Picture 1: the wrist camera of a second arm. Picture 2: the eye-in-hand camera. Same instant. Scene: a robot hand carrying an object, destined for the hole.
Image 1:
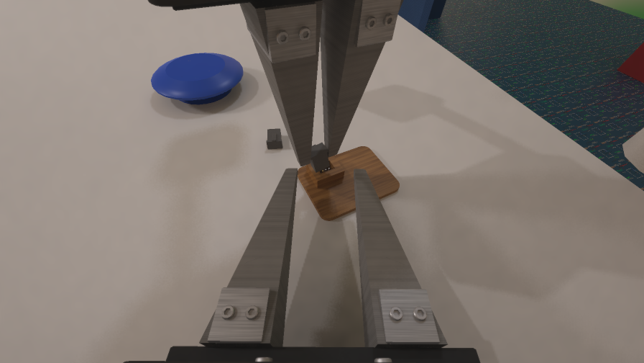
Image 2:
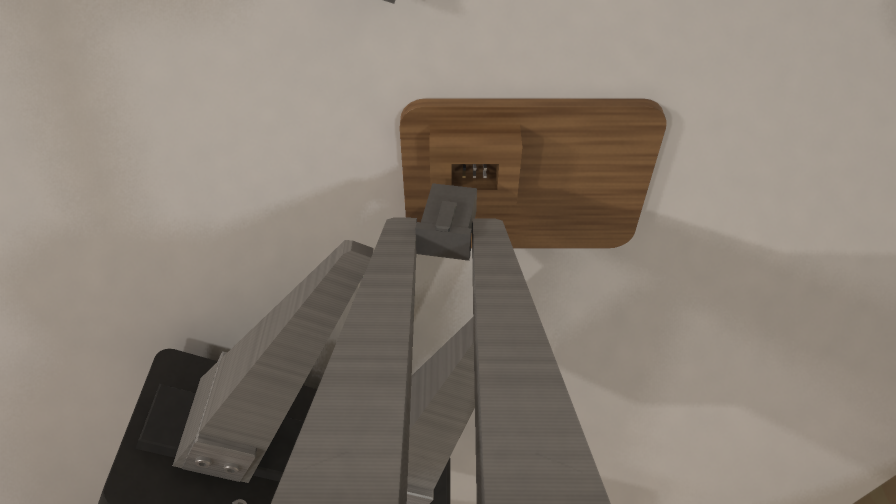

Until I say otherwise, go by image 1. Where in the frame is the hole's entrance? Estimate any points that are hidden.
(325, 166)
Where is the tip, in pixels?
(320, 166)
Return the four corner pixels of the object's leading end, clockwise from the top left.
(311, 165), (324, 159), (329, 166), (316, 173)
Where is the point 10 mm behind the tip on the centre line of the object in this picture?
(318, 156)
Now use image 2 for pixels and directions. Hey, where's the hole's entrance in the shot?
(474, 177)
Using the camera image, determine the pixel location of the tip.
(454, 197)
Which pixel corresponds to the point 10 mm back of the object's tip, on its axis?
(447, 225)
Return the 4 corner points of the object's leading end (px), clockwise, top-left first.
(432, 182), (477, 187), (476, 211), (433, 206)
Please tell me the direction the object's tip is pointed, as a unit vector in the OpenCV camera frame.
[0.17, -0.70, 0.69]
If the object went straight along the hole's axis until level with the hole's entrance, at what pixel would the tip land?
(454, 183)
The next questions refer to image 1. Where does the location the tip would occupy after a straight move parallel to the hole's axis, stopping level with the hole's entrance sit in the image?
(320, 170)
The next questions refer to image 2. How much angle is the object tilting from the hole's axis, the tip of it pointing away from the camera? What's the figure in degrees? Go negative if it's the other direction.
+3
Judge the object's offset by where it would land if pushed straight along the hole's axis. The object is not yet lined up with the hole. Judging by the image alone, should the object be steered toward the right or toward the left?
Toward the right
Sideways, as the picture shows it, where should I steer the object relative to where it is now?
Further right
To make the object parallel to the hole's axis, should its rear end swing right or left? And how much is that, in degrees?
10° right
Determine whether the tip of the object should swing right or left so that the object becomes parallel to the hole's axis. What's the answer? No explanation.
Left
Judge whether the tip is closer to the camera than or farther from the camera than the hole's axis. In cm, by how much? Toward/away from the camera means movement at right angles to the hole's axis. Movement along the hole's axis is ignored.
0.2 cm farther
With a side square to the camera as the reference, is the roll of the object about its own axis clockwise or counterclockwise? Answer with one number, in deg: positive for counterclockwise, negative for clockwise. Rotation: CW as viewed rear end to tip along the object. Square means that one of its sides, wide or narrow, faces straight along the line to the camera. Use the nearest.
+11
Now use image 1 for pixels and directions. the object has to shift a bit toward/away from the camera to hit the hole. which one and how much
away, 4 mm
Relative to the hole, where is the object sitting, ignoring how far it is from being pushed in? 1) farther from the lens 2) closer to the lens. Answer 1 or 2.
2
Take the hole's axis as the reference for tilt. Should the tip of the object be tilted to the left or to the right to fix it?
The tip should be tilted to the left.
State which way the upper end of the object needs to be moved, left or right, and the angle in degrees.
Right, 10 degrees
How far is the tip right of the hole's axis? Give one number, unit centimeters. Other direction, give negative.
-0.3
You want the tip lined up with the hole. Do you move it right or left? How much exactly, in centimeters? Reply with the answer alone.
0.3 cm right
